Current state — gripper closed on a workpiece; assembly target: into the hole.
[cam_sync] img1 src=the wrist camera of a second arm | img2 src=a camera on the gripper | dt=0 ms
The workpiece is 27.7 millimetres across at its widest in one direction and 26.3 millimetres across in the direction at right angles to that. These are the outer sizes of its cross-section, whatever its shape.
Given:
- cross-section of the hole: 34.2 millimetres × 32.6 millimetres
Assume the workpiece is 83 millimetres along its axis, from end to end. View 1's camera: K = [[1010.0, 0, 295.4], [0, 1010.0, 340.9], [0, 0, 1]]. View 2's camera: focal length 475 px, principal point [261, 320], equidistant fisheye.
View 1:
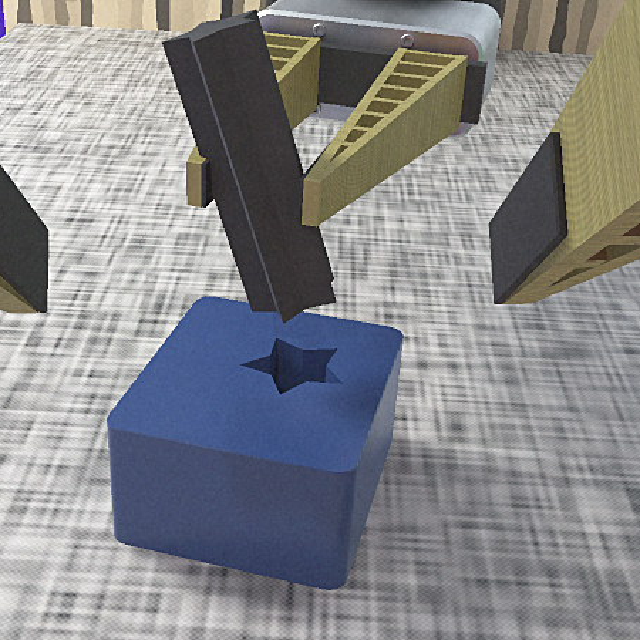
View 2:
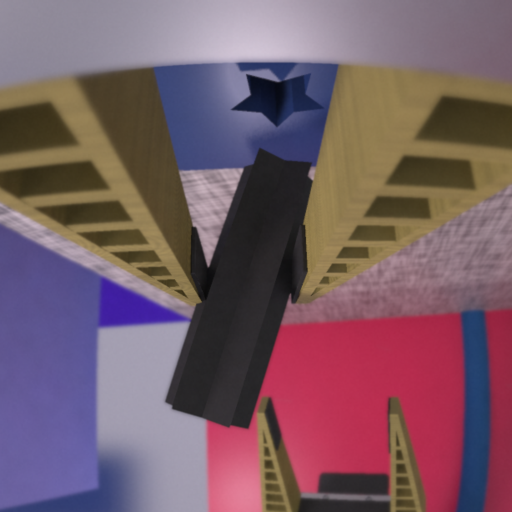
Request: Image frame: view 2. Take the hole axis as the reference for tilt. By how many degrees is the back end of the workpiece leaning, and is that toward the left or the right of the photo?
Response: 19°, toward the left.

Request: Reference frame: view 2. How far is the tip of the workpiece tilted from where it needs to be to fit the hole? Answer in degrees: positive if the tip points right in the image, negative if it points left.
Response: +19°

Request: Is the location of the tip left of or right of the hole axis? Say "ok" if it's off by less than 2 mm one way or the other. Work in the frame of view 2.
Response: ok

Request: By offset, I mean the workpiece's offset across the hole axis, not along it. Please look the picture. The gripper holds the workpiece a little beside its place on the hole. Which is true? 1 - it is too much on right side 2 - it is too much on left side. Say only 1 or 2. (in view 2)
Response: 1

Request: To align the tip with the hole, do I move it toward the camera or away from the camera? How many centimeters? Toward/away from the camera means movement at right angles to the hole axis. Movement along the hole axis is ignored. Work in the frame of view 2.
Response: 0.52 cm toward

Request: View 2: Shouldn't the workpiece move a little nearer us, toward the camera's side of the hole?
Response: Yes

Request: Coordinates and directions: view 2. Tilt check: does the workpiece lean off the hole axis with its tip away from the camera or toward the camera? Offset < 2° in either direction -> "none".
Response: none

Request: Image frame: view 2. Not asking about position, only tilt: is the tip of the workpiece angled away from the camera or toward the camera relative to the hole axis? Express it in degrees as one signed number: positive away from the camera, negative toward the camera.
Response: -1

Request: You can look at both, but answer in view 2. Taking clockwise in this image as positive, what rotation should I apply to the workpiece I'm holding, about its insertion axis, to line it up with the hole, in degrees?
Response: -2°

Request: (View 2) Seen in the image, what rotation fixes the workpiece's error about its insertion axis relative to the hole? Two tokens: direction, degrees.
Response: anticlockwise 2
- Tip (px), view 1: [297, 300]
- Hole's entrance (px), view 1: [295, 365]
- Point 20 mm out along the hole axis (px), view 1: [298, 310]
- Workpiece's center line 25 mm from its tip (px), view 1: [274, 225]
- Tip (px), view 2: [283, 171]
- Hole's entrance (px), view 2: [277, 99]
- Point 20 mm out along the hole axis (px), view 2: [280, 146]
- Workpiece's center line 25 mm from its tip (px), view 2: [261, 238]
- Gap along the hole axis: 2.67 cm
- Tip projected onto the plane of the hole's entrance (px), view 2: [280, 108]
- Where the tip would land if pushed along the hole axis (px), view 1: [294, 374]
